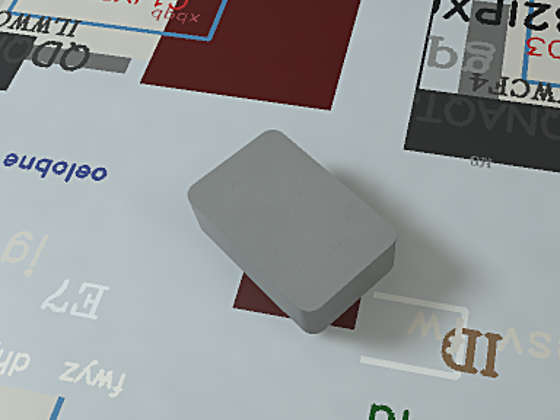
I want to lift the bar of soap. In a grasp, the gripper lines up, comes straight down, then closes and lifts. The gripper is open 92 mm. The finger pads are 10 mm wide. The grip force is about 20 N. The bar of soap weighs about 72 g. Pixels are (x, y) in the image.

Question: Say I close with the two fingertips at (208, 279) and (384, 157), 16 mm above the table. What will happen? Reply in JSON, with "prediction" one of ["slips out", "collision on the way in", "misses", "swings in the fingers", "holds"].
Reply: {"prediction": "holds"}
